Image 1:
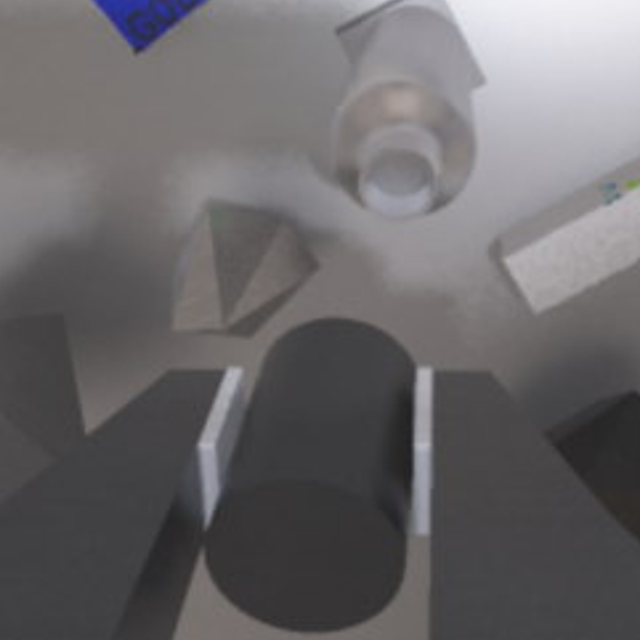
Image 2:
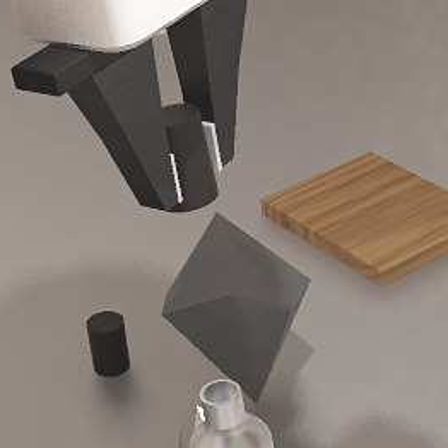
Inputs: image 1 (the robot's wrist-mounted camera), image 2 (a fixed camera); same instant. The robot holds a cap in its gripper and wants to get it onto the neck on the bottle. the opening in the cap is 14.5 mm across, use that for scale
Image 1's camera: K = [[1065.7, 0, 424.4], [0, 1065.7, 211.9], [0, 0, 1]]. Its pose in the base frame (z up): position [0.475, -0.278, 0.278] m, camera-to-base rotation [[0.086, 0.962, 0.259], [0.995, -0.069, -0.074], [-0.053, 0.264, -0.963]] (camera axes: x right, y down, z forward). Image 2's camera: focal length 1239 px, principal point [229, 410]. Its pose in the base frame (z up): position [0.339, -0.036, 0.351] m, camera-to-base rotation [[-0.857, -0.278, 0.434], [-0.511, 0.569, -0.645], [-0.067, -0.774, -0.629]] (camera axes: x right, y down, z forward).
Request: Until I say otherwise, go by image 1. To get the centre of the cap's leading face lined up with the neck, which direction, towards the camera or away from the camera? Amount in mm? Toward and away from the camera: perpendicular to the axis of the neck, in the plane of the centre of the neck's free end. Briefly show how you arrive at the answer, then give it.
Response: Image 1: leading end at [340, 385], neck at [398, 185]
Image 2: leading end at [189, 199], neck at [219, 391]
Let g be the gap along the axis, d the offset away from image 1's camera, and s the offset to the right in image 1
s ≈ -3.8 mm
In image 1 it looks 22.2 mm out along the axis: 0.32 g + 0.95 d + 0.03 s = 22.2
In image 2 it looks 56.4 mm out along the axis: 0.8 g + 0.47 d - 0.37 s = 56.4
Solving: g = 68.5 mm, d = 0.4 mm
=> 0.4 mm towards
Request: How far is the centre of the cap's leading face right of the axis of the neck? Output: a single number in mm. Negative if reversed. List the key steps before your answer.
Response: Leading end at [340, 385], neck at [398, 185]
Gap along the axis ≈ 68.4 mm
Pushed straight on, it lands at [375, 185]
Its miss has a component of 22.5 px left
Scale that way ≈ 5.94 px/mm
Offset = 22.5 / 5.94 = 3.8 mm
=> -3.8
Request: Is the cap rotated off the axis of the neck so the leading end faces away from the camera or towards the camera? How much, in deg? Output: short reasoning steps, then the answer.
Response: If it were straight, the cap would be seen about 29° from end-on
It's seen about 36° from end-on
Its tail end leans 36 - 29 = 7° away from the camera, so its leading end points towards the camera
=> 7° towards
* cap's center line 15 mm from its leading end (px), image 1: [321, 477]
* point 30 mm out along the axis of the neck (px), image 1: [390, 251]
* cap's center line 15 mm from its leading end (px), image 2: [177, 151]
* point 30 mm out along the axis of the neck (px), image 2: [204, 315]
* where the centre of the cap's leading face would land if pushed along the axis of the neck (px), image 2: [226, 385]
